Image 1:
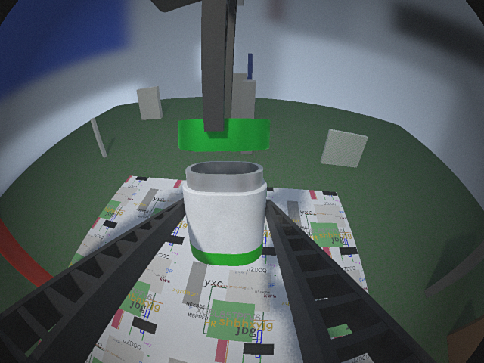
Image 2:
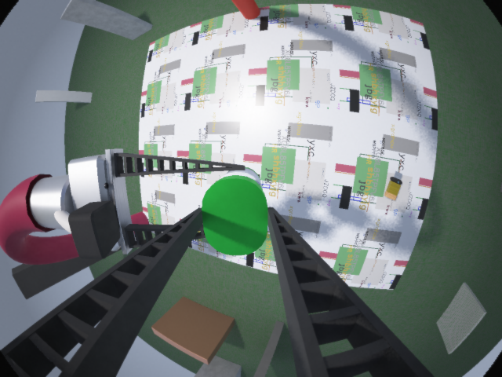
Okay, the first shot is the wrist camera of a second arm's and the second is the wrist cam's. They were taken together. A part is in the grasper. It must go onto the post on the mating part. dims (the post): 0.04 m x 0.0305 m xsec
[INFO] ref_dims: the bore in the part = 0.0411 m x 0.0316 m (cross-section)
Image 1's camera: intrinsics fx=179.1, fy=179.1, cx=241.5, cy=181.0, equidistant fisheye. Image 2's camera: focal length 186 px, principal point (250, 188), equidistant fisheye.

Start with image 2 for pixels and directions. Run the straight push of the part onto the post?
Yes. It's lined up and straight, so push it straight on.
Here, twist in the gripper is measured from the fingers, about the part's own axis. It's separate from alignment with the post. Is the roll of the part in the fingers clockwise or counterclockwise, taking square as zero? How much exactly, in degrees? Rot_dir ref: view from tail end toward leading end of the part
0°
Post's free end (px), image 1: (224, 167)
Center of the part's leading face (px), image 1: (224, 146)
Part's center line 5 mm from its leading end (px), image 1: (224, 136)
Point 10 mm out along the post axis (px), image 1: (224, 147)
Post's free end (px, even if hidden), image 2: (237, 207)
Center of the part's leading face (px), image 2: (236, 212)
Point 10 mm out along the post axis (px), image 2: (236, 211)
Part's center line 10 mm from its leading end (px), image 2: (235, 217)
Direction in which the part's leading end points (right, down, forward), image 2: [0.00, -0.20, 0.98]
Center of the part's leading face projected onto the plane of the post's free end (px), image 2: (237, 207)
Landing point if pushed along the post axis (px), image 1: (224, 167)
